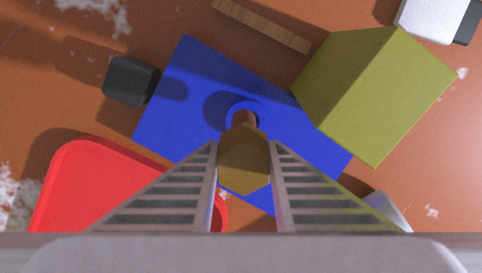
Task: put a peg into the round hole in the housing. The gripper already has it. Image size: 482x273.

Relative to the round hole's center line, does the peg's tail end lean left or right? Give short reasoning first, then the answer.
Tip at (243, 120)
50 mm back along its center line: (243, 166)
If it were straight, that would be at (238, 151)
The difference has a component of 5.2 px right
At about 2.68 px/mm, that's 5.2 / 2.68 = 1.9 mm
Its tail end leans asin(1.9 / 50) = 2° that way, so its tip points left
Answer: Right
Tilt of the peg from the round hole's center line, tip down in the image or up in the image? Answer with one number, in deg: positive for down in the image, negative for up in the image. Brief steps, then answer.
Tip at (243, 120)
50 mm back along its center line: (243, 166)
If it were straight, that would be at (238, 151)
The difference has a component of 15.1 px down in the image
At about 2.53 px/mm, that's 15.1 / 2.53 = 6.0 mm
Its tail end leans asin(6.0 / 50) = 7° that way, so its tip points up in the image
Answer: -7
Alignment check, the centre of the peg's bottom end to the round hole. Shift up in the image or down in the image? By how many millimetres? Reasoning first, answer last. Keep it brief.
Tip at (243, 120), round hole at (247, 122)
Gap along the axis ≈ 14.6 mm
Pushed straight in, it lands at (244, 114)
Its miss has a component of 7.7 px up in the image
Scale that way ≈ 1.76 px/mm
Offset = 7.7 / 1.76 = 4.4 mm
Answer: Down, 4.4 mm
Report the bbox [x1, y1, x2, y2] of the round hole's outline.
[235, 110, 258, 133]
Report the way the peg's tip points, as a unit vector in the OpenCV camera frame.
[0.00, -0.39, 0.92]
